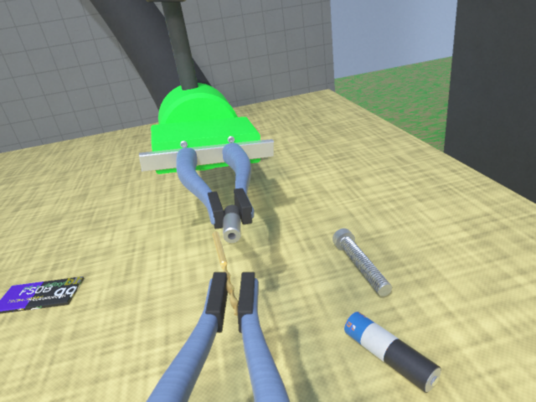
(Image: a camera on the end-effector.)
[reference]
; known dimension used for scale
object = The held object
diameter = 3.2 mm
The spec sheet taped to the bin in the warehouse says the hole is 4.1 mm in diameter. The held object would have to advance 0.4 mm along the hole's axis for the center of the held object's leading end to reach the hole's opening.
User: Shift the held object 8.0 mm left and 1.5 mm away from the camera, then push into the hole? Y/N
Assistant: No. That move goes the wrong way. Tilt the held object's tail end 11° left, pivoting on its leading end. Shift the held object 8.0 mm right and 1.5 mm away from the camera. Then slide it straight in.
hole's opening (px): x=231, y=236
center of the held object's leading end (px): x=215, y=233
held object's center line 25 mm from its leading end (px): x=224, y=265
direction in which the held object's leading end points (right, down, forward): [-0.27, -0.47, 0.84]
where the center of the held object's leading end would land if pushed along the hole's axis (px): x=215, y=233
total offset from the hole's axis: 8.1 mm
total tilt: 11°
